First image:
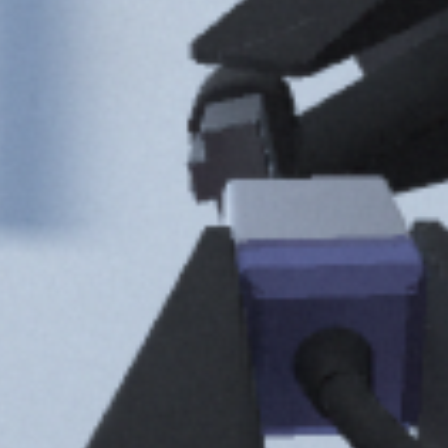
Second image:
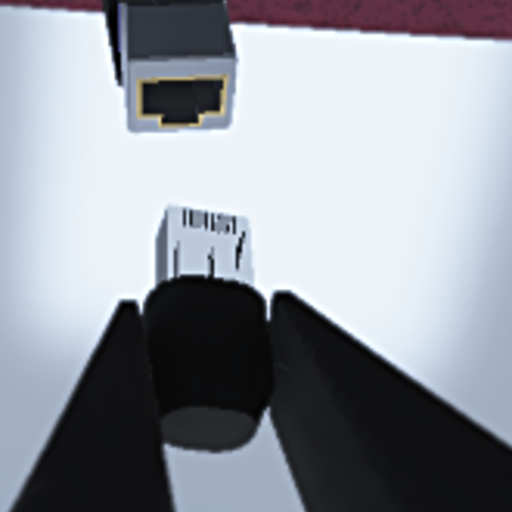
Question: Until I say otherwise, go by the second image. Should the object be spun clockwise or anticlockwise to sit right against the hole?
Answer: anticlockwise
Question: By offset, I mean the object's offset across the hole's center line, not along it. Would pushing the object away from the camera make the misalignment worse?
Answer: Yes
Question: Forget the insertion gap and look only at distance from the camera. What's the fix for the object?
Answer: Move it toward the camera.
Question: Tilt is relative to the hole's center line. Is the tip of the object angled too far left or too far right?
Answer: Too far right
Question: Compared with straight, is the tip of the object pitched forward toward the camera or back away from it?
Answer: The tip is pitched back away from the camera.
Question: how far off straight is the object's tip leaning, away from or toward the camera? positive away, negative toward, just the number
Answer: +6°
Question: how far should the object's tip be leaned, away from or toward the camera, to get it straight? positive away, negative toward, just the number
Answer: -6°
